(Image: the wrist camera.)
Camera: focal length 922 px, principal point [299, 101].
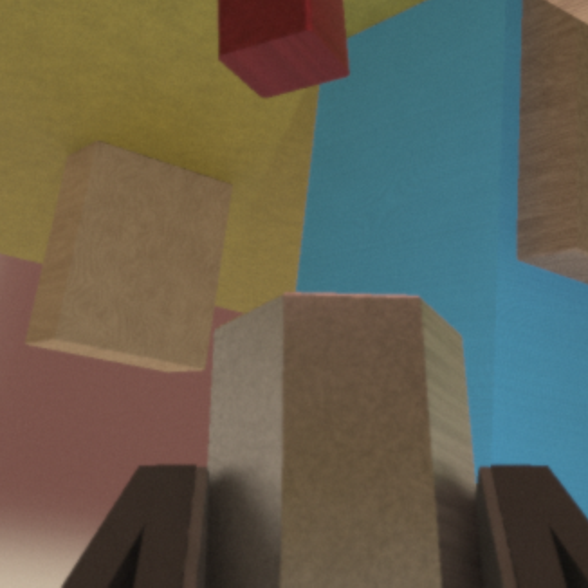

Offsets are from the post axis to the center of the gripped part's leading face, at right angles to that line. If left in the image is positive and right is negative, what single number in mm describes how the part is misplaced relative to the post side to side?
-3.4 mm
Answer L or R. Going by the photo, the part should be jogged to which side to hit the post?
L
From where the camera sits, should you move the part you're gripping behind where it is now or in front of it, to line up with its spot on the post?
In front
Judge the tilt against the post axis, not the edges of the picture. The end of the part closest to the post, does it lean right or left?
It leans right.
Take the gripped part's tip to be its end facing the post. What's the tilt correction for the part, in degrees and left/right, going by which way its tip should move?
3° left
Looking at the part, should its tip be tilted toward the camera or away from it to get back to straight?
toward
